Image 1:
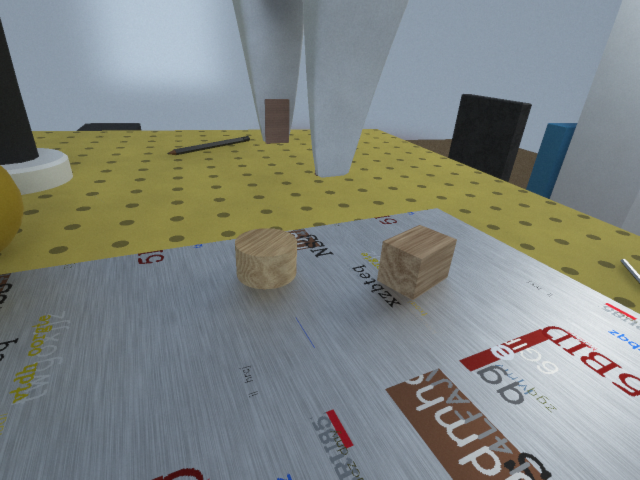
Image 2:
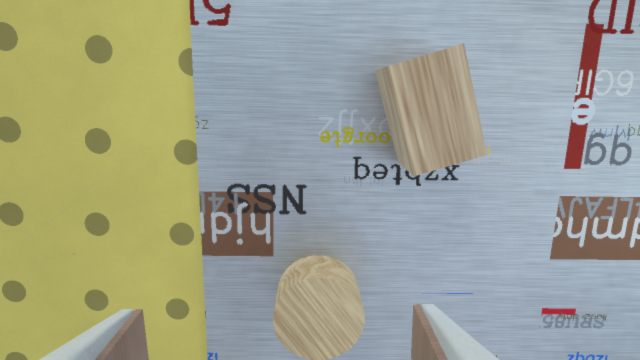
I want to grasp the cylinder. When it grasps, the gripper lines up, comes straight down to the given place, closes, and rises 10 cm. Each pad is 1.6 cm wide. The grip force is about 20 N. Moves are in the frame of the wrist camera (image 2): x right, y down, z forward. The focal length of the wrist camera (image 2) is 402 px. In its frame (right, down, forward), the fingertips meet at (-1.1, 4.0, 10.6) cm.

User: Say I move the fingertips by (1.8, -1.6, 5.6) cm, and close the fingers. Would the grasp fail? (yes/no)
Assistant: yes
